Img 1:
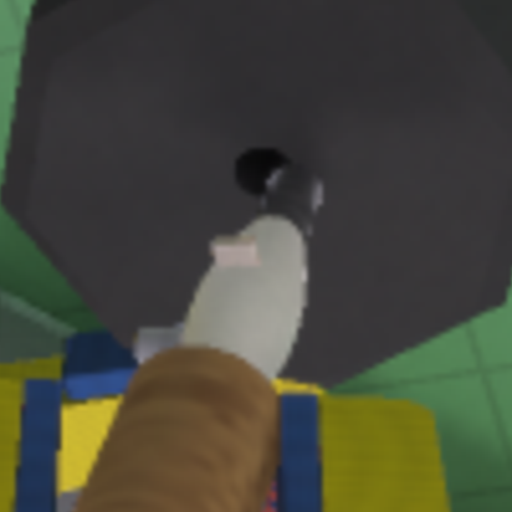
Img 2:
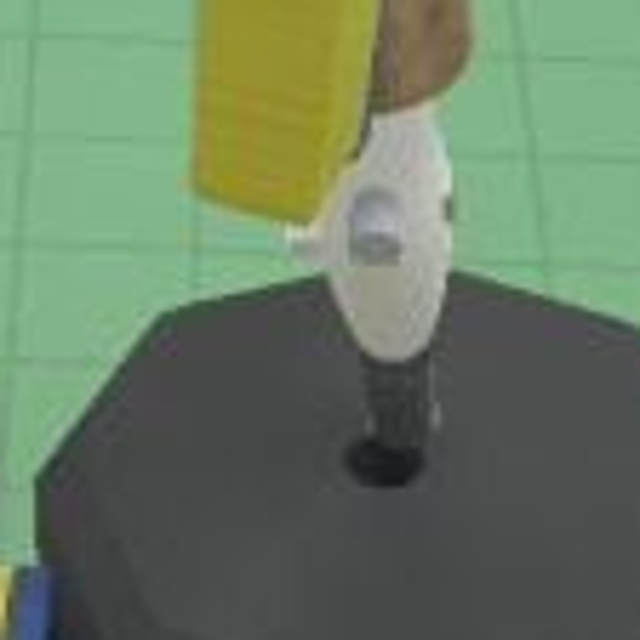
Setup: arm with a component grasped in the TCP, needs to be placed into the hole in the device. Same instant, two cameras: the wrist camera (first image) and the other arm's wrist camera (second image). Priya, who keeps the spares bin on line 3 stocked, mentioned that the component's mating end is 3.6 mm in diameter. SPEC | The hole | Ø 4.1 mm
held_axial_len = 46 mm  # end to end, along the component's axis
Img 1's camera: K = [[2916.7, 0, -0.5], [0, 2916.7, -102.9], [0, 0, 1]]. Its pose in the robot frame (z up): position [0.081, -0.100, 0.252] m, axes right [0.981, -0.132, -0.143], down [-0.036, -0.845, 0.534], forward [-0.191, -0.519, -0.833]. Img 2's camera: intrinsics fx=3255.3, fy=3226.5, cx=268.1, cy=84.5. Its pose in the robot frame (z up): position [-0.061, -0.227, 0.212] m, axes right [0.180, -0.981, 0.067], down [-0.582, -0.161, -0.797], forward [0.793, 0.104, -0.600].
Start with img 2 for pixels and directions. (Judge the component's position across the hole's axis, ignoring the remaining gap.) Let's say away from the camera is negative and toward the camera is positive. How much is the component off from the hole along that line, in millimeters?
-2.1 mm
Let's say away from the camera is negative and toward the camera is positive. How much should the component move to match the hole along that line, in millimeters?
+2.1 mm
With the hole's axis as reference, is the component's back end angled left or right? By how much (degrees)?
left, 5°
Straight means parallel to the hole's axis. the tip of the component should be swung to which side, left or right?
left
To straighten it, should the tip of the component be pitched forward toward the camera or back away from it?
The tip should be pitched forward toward the camera.
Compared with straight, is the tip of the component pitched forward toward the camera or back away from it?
The tip is pitched back away from the camera.
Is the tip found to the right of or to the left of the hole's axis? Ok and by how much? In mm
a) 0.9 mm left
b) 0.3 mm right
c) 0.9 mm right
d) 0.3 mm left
c
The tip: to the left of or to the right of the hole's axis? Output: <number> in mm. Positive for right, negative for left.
0.9
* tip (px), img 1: (297, 183)
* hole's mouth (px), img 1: (264, 172)
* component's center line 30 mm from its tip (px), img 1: (194, 444)
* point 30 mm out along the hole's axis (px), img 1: (223, 468)
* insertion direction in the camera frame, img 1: [0.16, -0.49, 0.86]
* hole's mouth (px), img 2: (384, 460)
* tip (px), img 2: (403, 428)
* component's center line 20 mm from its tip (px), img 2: (377, 154)
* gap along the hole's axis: 0.4 mm
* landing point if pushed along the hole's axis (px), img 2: (402, 433)
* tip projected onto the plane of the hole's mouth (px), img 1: (298, 180)
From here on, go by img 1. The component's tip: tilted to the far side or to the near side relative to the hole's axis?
far side
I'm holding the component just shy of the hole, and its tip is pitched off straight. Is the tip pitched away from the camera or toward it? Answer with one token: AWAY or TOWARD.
AWAY
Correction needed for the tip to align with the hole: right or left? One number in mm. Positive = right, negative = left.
-2.3
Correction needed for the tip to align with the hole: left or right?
left
